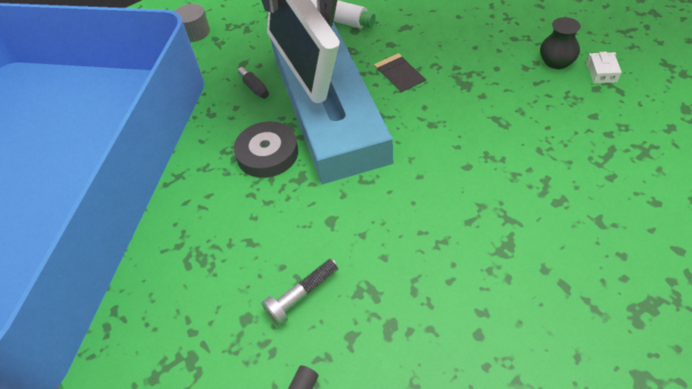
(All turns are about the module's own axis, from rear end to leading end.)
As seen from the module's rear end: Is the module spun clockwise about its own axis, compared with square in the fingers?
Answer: yes
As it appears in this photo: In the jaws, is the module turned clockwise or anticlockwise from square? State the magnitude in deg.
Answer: 30 deg clockwise
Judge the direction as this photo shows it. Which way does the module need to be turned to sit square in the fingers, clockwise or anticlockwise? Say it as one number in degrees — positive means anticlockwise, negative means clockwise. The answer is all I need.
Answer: 30
